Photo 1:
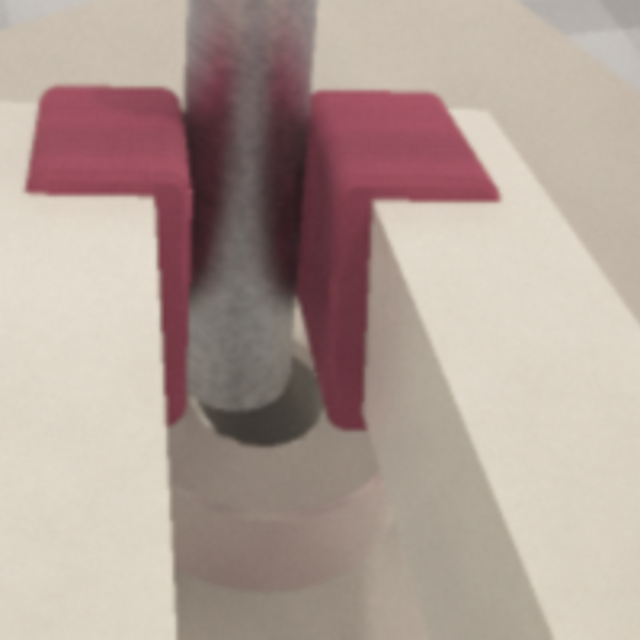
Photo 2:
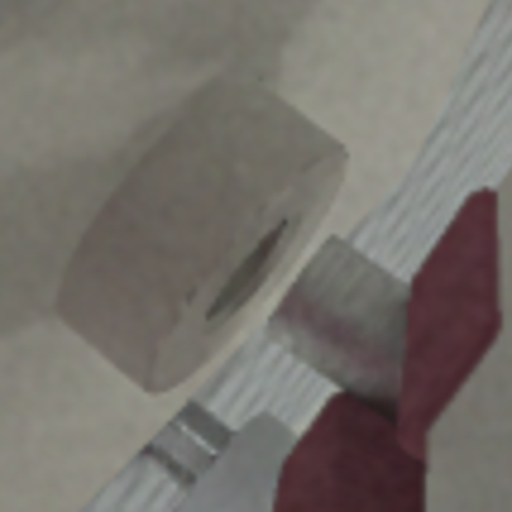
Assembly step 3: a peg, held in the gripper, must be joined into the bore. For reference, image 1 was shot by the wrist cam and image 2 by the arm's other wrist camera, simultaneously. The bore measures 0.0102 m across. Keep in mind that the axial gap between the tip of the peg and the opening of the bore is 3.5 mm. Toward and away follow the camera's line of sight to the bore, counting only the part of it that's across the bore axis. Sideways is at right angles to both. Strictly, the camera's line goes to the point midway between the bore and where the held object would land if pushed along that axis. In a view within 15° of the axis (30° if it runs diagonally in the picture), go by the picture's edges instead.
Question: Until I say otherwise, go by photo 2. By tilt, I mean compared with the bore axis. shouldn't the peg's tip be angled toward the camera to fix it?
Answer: no

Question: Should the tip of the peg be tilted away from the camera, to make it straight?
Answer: Yes

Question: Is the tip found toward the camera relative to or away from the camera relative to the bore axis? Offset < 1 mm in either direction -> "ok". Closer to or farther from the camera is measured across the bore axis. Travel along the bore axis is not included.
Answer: toward
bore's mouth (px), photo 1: (260, 387)
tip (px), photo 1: (232, 367)
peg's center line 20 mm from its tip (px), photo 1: (243, 157)
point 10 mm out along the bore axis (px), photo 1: (268, 298)
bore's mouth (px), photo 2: (252, 274)
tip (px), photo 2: (298, 283)
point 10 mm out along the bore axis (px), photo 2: (357, 356)
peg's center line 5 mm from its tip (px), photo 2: (354, 322)
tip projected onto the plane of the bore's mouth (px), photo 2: (261, 254)
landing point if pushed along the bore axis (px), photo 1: (230, 398)
